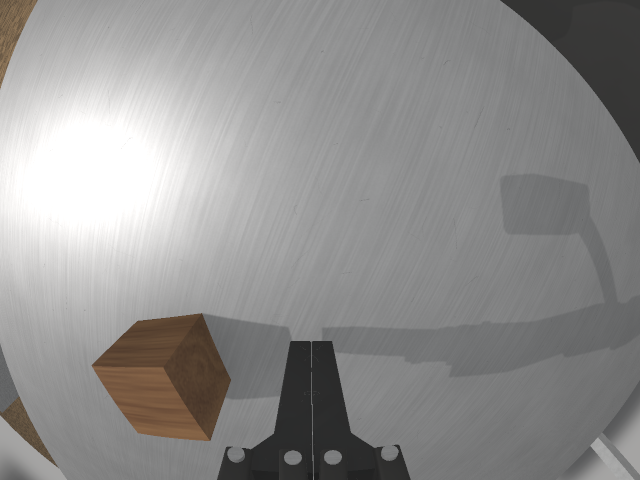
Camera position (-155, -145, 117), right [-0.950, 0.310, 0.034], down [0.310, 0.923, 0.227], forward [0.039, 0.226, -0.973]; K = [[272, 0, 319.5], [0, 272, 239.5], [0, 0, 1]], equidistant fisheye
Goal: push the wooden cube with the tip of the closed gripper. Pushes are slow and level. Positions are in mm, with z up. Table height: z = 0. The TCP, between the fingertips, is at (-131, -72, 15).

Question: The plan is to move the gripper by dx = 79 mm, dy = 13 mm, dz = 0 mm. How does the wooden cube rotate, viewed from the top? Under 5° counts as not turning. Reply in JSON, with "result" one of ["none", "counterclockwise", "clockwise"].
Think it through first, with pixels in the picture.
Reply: The push goes from (311, 354) to (186, 397).
In the picture, it goes mostly left.
The center of mass is at (166, 376). Projected to the push's height, it's at (172, 367).
The push's line passes below the center of mass.
Pushing left, below the center of mass, turns it clockwise.
Answer: {"result": "clockwise"}

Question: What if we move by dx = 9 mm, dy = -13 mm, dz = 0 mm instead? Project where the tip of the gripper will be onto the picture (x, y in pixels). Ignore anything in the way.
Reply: (283, 337)
